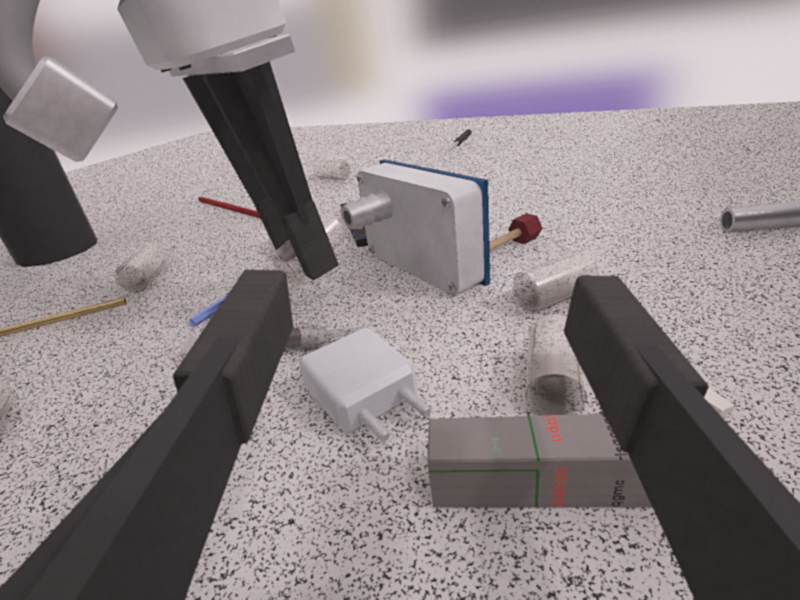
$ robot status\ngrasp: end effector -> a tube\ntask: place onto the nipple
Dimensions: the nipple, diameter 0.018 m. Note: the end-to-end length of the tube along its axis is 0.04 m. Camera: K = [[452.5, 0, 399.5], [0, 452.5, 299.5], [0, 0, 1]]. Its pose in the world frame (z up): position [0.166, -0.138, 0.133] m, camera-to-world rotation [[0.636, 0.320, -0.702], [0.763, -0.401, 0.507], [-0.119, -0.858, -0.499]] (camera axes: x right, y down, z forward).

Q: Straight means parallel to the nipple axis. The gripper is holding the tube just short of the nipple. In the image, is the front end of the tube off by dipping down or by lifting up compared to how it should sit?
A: up
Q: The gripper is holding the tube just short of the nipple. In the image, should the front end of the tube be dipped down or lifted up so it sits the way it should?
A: down
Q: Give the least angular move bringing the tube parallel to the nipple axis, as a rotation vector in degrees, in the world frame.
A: [-15, 1, -14]
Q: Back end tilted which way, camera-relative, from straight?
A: Toward the camera.
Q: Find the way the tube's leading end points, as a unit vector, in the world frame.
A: [-0.20, 0.94, 0.26]
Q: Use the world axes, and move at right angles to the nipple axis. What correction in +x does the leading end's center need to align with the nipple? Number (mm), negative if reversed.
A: 3.0
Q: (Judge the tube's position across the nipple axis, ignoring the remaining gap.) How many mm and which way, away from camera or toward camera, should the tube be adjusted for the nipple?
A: 4.1 mm toward the camera.
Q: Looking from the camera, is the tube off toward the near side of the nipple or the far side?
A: Far side
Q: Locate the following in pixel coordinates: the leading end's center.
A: [331, 227]
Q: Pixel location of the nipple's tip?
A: [347, 217]
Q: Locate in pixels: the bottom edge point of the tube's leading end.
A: [342, 241]
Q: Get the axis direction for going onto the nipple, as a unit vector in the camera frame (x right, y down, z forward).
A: [0.79, -0.38, 0.47]
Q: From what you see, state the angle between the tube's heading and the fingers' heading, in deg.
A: 96.0
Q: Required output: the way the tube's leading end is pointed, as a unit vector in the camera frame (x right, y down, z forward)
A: [0.56, -0.67, 0.49]
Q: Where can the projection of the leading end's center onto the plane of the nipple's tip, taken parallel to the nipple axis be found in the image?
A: [345, 222]
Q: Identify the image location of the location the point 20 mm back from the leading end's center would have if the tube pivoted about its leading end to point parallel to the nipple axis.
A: [301, 238]
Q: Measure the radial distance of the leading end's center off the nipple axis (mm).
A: 4.6
